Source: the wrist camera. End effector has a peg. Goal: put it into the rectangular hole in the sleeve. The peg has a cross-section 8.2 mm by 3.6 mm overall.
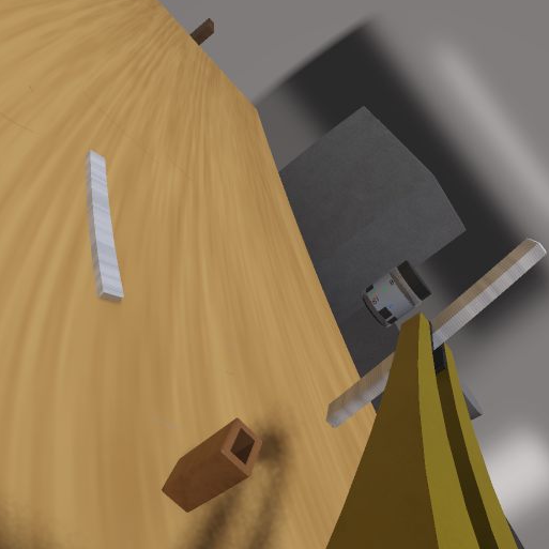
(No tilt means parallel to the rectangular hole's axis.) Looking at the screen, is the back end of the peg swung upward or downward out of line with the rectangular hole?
upward

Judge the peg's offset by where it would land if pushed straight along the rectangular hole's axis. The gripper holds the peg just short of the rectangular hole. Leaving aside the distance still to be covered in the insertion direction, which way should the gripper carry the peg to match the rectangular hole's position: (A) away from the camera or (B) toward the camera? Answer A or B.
B
